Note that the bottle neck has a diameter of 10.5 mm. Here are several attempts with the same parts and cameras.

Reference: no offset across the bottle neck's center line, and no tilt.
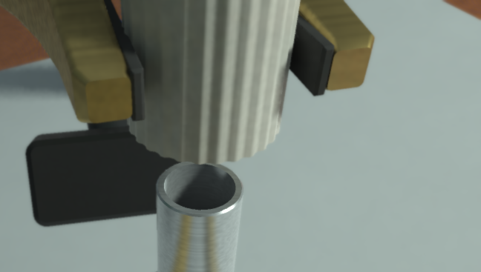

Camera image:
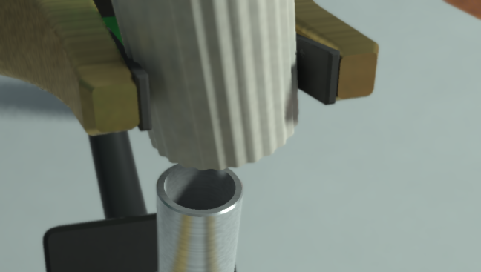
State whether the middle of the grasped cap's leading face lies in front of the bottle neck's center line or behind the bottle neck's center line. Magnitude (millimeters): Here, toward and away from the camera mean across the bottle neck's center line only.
0.8 mm behind
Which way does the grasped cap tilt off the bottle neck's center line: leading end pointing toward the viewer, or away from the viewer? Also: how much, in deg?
4° away
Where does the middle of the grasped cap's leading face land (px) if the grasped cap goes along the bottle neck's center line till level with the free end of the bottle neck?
(217, 182)
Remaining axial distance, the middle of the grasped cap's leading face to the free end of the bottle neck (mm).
9.0 mm

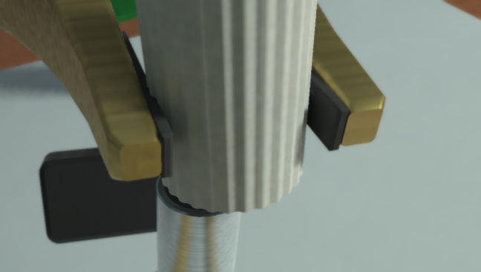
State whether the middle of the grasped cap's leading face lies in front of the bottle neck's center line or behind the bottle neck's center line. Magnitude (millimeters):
0.4 mm behind
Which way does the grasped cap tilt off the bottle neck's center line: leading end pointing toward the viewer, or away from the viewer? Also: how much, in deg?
2° away
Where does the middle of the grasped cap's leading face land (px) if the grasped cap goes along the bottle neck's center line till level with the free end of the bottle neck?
(227, 185)
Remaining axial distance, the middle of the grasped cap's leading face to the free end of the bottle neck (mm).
3.3 mm

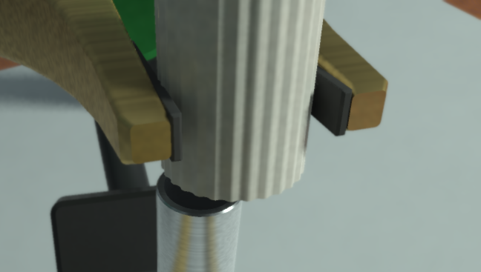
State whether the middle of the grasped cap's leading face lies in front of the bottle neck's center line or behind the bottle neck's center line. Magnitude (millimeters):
0.9 mm behind
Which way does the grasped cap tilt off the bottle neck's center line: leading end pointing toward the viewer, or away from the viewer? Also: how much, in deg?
6° toward
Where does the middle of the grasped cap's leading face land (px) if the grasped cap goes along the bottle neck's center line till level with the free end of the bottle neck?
(229, 182)
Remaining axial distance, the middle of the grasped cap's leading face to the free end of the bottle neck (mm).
3.3 mm

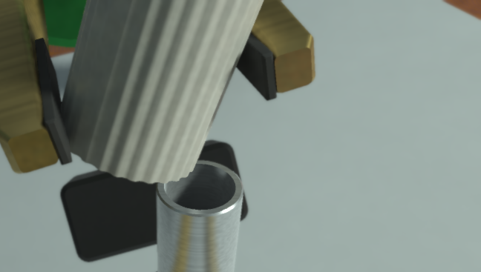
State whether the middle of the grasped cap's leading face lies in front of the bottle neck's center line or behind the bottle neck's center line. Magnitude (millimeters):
1.2 mm behind
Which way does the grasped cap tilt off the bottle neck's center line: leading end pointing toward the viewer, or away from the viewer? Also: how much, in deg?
8° toward
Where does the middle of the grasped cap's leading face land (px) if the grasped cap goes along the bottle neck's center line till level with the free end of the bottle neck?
(129, 179)
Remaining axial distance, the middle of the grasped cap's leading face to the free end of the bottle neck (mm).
5.7 mm
